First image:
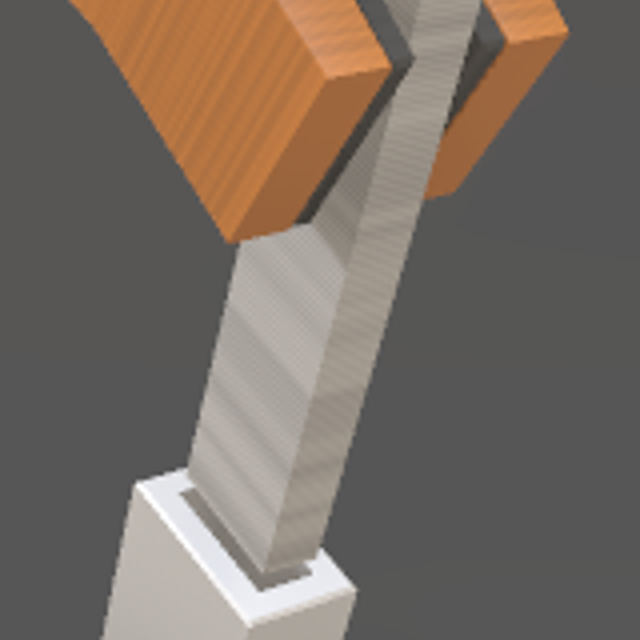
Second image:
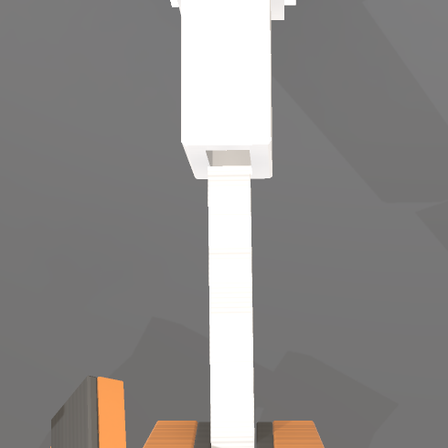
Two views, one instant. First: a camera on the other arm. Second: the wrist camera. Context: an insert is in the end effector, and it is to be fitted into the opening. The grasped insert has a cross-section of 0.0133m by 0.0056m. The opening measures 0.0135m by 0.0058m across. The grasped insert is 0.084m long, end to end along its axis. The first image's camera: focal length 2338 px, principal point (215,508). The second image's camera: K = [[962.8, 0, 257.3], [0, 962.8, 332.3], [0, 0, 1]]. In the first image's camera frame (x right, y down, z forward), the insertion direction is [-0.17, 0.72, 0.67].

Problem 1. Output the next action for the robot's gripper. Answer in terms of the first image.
It's lined up and straight, so push it straight in.
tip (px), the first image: (250,516)
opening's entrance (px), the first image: (245,533)
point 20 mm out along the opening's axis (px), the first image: (289,361)
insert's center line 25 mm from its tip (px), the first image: (309,294)
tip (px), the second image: (230,178)
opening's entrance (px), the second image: (230,163)
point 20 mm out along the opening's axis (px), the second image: (230,305)
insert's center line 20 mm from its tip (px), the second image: (232,321)
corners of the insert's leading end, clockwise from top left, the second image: (207,166), (250,165), (250,188), (212,189)
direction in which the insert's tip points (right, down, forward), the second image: [-0.02, -1.00, 0.08]
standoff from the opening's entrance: 2 mm
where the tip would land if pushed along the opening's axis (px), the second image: (230,163)
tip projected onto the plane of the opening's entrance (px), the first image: (245,533)
